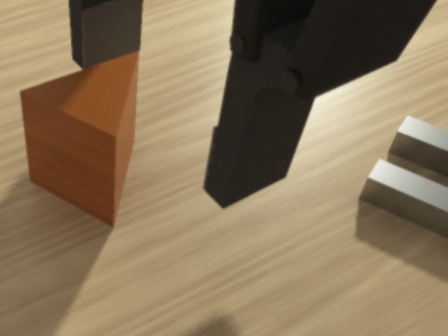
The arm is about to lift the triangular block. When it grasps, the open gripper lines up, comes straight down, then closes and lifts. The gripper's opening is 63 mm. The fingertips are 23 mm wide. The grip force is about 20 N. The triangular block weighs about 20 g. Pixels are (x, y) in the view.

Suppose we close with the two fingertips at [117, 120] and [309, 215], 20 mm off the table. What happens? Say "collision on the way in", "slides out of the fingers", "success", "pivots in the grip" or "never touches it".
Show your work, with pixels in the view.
Way in: a finger hits the triangular block at [93, 94].
Answer: collision on the way in
